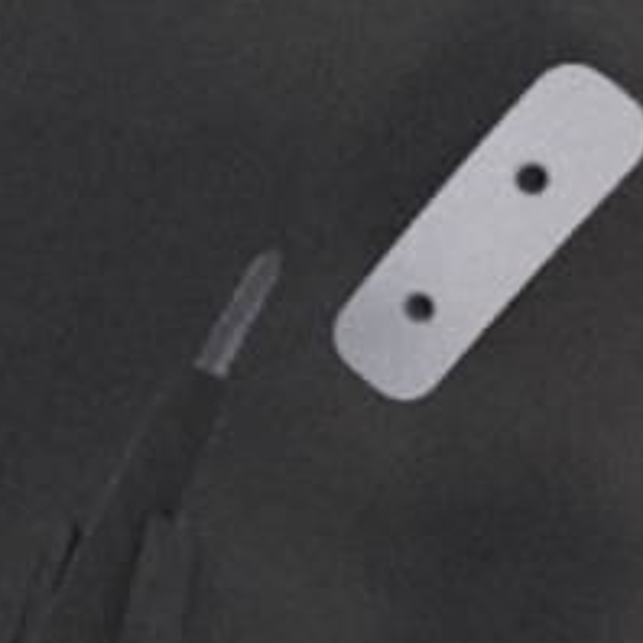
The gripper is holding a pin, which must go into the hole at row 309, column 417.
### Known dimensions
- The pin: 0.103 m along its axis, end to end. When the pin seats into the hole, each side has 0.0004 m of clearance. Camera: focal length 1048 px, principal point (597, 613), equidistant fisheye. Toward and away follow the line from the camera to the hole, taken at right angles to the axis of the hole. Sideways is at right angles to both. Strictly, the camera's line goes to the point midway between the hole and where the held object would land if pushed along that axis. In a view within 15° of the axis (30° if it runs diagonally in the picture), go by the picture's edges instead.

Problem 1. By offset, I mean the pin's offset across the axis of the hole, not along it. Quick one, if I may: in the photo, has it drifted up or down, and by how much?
Up, 19.1 mm
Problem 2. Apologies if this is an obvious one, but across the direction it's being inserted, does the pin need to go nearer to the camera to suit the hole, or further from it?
nearer
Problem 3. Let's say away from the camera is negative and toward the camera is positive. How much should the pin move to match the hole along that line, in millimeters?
+14.5 mm
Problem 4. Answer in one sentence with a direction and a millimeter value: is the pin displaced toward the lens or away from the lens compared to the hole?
It is displaced 14.5 mm away from the lens.
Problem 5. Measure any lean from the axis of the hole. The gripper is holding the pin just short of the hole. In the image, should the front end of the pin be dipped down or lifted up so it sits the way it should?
down
